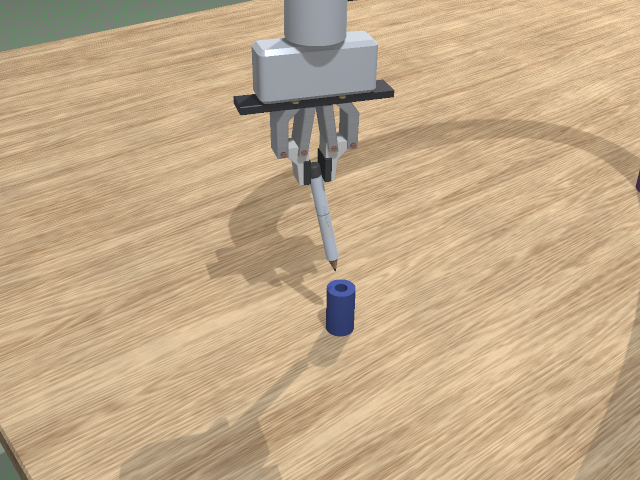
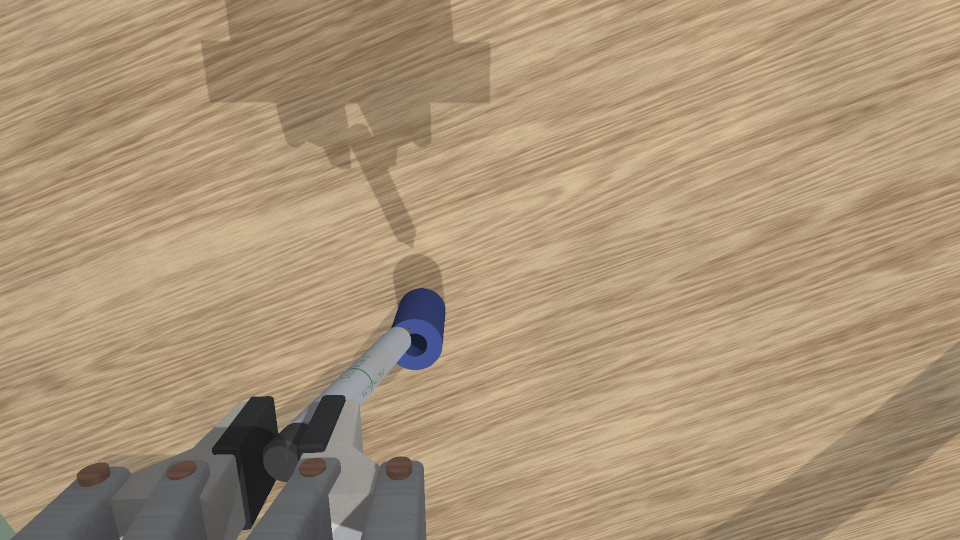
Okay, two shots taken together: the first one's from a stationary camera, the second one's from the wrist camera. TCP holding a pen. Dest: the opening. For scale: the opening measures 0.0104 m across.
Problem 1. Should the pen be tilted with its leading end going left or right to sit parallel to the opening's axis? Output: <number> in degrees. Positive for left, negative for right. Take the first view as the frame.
11
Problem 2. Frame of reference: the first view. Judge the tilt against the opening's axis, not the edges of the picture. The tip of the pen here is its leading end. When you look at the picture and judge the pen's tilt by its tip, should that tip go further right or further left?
The tip should go further left.
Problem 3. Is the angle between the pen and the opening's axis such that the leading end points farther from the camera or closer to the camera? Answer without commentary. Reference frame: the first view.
Closer
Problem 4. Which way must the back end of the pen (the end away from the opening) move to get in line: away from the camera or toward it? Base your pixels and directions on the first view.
Toward it
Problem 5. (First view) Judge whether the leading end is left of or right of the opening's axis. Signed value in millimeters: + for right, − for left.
-5
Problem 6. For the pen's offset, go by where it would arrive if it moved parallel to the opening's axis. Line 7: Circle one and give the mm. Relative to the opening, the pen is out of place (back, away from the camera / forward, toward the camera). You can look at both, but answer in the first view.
Back, away from the camera, 10 mm
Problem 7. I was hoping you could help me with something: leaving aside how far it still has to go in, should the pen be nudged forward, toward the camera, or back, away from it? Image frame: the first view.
forward
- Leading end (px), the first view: (335, 271)
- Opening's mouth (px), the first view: (341, 287)
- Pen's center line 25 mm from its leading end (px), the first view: (329, 244)
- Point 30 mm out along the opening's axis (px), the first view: (342, 256)
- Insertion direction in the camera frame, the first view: [-0.01, 0.84, 0.55]
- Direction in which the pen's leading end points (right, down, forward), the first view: [0.18, 0.84, 0.51]
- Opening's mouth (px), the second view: (414, 345)
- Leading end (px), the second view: (408, 329)
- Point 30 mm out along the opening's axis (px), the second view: (407, 379)
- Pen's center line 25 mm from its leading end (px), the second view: (388, 350)
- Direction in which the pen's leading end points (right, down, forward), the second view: [0.14, -0.18, 0.97]
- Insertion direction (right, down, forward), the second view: [-0.03, -0.28, 0.96]
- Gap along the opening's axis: 9 mm
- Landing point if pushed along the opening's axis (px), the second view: (410, 320)
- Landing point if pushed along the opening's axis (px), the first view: (335, 280)
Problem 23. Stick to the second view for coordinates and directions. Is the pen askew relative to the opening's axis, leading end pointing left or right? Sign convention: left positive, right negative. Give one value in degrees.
-11
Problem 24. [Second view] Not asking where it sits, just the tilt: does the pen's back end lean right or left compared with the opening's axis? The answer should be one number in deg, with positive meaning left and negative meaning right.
11
